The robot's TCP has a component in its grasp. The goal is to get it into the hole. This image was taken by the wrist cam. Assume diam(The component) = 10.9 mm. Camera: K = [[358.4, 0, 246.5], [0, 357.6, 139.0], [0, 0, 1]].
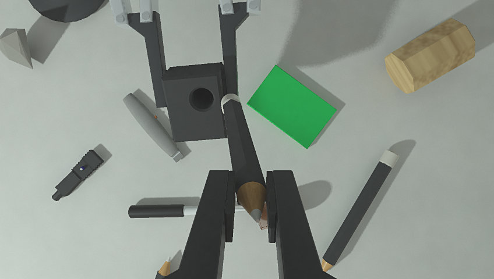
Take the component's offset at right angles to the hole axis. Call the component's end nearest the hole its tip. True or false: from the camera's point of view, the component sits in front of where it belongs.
True
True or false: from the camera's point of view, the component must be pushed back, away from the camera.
True
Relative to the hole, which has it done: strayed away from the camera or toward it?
toward
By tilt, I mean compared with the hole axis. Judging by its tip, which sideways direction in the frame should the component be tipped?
Right
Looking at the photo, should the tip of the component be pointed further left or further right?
It should be pointed further right.
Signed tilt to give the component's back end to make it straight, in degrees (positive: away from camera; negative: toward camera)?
+4°
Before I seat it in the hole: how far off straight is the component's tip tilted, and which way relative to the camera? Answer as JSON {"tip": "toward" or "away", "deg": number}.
{"tip": "away", "deg": 4}
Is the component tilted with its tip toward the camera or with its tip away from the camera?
It's tilted 4° with its tip away from the camera.
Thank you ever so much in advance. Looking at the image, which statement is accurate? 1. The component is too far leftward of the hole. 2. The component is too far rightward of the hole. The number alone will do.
2
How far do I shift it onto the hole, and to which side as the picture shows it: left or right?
16 mm to the left
